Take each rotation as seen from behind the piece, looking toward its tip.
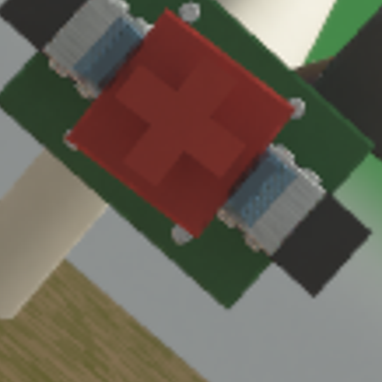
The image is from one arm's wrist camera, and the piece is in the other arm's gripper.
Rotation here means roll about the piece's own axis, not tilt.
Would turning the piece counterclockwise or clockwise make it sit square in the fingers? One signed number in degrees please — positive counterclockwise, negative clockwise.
5
